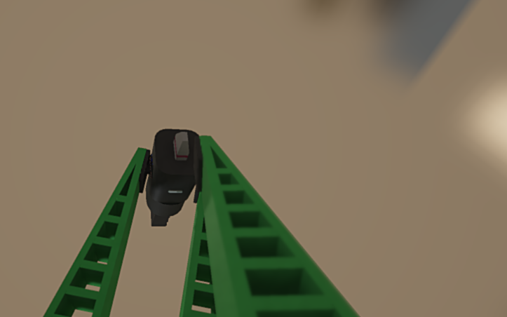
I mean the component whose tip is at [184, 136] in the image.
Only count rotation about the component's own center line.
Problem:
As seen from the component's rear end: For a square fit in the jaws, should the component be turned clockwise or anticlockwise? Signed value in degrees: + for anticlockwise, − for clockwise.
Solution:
14
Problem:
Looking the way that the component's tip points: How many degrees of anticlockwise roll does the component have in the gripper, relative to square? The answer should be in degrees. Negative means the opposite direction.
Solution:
-14
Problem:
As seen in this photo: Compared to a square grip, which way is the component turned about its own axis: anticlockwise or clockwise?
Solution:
Anticlockwise
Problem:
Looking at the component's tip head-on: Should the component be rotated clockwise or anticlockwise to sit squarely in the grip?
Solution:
Clockwise
